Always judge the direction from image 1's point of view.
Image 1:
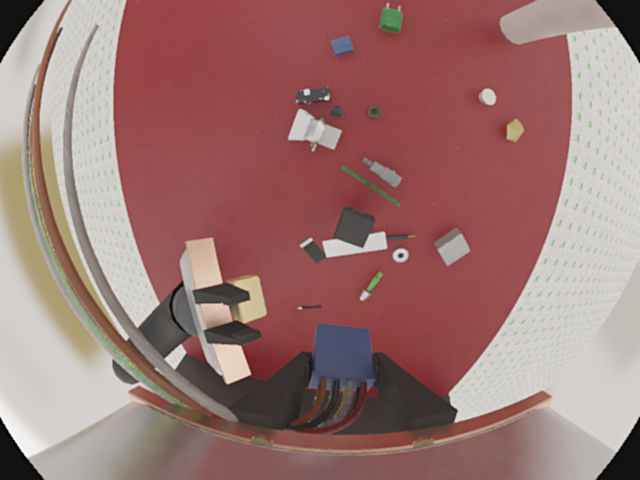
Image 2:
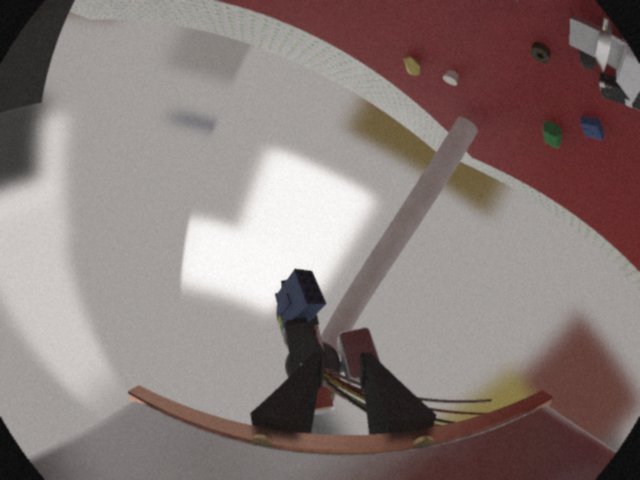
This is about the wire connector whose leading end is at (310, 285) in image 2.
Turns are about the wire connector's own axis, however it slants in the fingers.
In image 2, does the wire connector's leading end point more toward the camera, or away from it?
toward
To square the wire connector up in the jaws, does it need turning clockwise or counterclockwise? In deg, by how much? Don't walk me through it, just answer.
counterclockwise, 12 degrees
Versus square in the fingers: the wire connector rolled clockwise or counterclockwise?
clockwise
